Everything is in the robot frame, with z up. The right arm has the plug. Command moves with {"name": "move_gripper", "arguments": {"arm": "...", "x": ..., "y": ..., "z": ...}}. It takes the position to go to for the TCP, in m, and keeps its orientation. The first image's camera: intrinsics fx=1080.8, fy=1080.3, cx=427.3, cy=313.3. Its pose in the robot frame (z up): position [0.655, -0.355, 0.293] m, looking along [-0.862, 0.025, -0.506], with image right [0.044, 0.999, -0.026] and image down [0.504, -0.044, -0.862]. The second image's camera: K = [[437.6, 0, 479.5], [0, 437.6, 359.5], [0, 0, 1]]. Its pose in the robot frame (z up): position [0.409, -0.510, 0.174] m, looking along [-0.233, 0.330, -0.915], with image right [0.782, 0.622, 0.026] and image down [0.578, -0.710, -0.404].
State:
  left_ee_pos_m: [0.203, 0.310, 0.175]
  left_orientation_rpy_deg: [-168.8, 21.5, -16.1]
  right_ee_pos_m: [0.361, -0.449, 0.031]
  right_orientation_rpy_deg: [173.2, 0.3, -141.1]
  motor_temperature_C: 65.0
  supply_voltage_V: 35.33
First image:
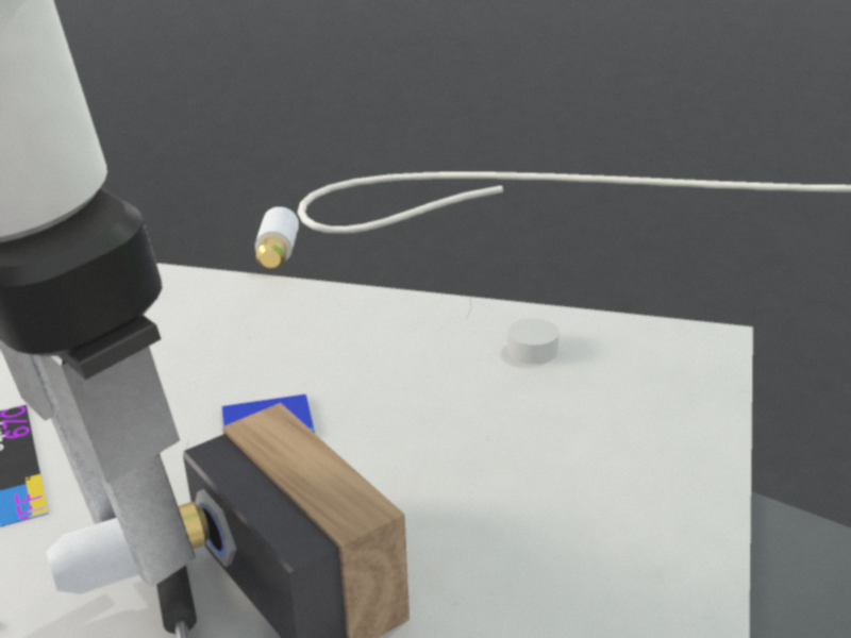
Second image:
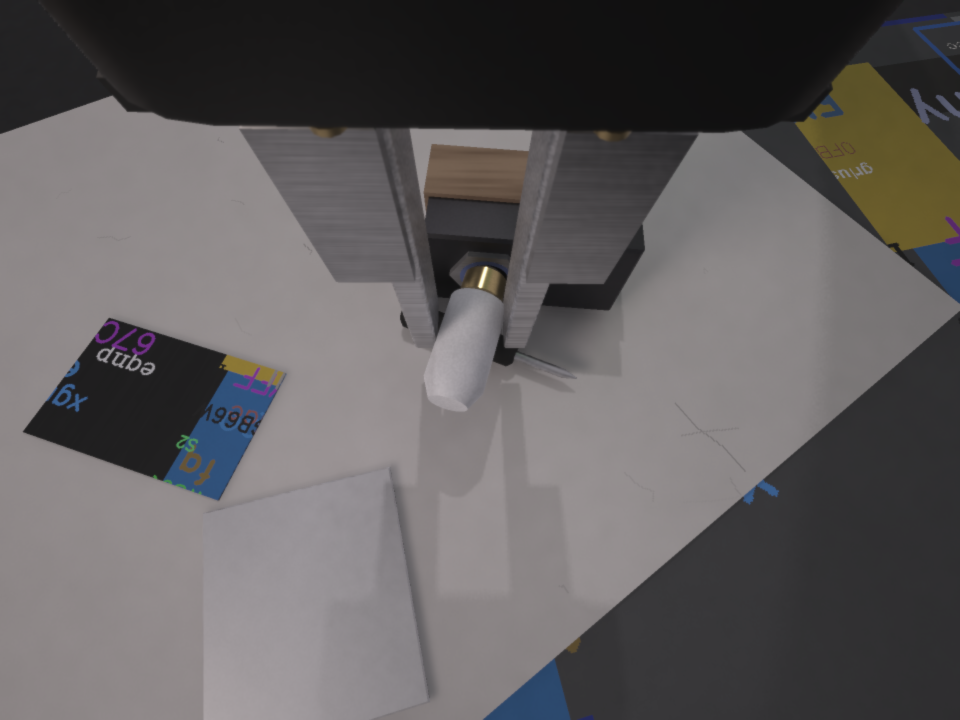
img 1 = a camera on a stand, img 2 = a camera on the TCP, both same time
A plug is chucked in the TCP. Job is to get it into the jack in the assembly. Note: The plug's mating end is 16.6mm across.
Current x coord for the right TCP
0.361 m
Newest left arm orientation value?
[-168.8, 21.5, -16.1]
